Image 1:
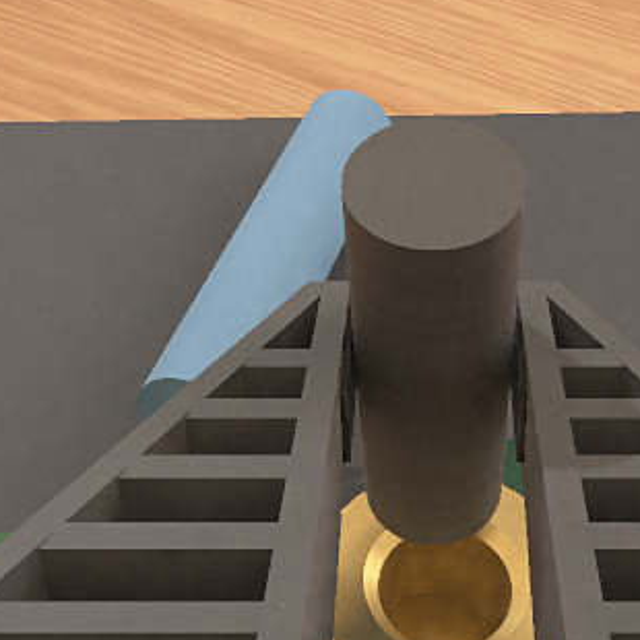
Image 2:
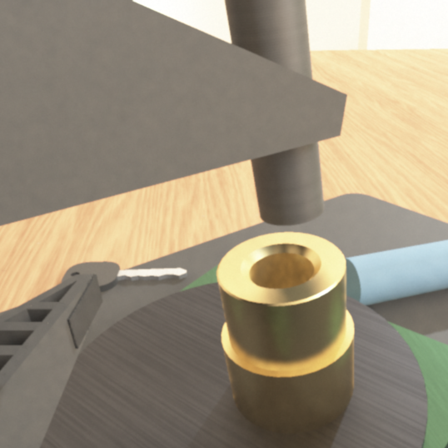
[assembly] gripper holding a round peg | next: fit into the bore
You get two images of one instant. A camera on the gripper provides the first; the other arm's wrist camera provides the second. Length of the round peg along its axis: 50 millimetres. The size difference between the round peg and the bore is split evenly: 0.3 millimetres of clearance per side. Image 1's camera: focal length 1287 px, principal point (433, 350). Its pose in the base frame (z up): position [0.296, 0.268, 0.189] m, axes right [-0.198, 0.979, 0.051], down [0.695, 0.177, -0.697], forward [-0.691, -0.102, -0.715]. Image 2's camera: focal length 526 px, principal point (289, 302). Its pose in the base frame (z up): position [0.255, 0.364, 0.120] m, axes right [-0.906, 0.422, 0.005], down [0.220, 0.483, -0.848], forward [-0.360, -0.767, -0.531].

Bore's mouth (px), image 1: (446, 580)
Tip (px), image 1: (433, 485)
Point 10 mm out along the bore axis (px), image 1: (454, 541)
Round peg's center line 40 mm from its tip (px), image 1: (433, 258)
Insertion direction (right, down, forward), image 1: [-0.09, 0.60, 0.80]
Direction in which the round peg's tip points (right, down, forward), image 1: [0.00, 0.61, 0.79]
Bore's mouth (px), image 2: (280, 264)
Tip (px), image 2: (291, 211)
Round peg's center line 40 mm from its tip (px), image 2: (268, 28)
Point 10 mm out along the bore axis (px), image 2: (277, 229)
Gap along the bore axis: 0.0114 m
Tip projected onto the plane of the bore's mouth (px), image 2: (295, 250)
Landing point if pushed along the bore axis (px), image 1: (425, 533)
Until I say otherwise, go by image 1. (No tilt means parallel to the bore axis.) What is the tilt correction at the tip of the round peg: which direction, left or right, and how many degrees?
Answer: Left, 5°
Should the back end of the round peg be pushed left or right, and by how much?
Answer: Right, 5°
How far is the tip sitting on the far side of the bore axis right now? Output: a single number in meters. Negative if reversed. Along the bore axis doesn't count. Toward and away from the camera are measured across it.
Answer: 0.0059
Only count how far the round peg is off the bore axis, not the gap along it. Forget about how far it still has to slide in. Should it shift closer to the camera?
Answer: Yes
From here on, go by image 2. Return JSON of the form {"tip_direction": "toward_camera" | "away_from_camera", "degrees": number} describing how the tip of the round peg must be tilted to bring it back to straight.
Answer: {"tip_direction": "away_from_camera", "degrees": 4}
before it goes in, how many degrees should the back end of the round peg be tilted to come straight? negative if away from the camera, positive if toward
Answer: +4°
